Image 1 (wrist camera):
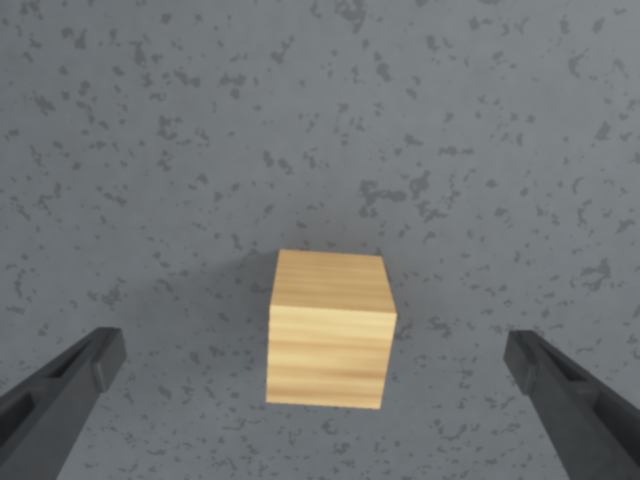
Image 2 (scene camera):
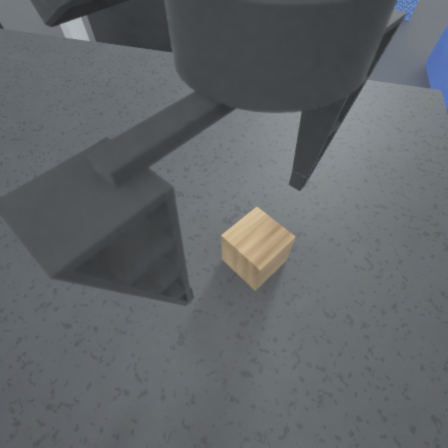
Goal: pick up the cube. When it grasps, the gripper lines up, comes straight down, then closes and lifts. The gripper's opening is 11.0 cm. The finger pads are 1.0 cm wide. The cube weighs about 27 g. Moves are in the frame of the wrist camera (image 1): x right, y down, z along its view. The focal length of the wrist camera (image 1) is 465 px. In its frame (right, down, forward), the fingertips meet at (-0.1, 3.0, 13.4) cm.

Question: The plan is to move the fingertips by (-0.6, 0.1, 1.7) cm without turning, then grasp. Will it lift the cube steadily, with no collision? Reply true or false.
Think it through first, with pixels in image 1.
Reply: Open fingertips: (128, 332) and (465, 334)
Their height above the table: 2.0 cm
Way in: clear.
The fingers overlap it by 1.5 cm from their tips.
Width at the pads: 3.5 cm
Once gripped, the pads press on it head-on.
Weight: about 27 g
Center of mass: (327, 324), 0.2 cm horizontally from the middle of where it's gripped
The pads can hold that.
Answer: true

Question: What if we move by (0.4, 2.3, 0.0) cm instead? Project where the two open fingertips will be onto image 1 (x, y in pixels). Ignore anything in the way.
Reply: (139, 421) and (519, 423)

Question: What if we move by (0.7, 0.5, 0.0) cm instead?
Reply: (148, 357) and (528, 360)
